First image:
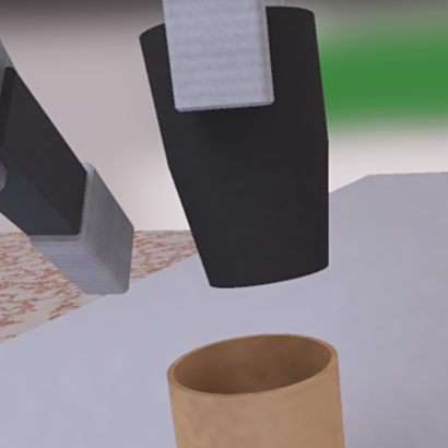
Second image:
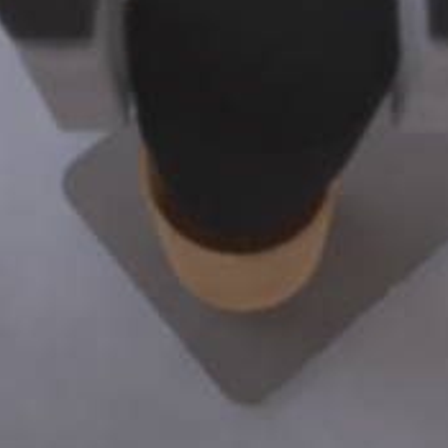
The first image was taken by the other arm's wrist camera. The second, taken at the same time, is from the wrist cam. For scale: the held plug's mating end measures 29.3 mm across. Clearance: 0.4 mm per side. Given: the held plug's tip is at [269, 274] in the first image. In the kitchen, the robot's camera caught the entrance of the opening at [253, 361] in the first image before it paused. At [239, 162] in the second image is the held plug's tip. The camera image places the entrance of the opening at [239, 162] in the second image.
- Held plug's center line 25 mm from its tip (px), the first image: [246, 139]
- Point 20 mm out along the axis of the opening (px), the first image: [242, 260]
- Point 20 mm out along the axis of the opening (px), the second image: [237, 125]
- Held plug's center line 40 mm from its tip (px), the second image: [261, 41]
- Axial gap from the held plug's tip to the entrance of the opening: 17.0 mm
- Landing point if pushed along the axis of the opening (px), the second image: [241, 191]
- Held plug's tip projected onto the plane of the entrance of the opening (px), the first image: [277, 359]
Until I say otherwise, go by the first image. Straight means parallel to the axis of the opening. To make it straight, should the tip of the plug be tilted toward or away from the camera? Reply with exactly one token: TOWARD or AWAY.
AWAY
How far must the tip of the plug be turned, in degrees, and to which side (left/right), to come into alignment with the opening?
4 degrees, left
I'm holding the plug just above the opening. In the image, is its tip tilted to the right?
Yes
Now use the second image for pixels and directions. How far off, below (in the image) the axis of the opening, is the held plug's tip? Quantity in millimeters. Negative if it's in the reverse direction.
4.7
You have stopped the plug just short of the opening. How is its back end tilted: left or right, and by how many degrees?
Right, 5°
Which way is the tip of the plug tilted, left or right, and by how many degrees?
Left, 5 degrees
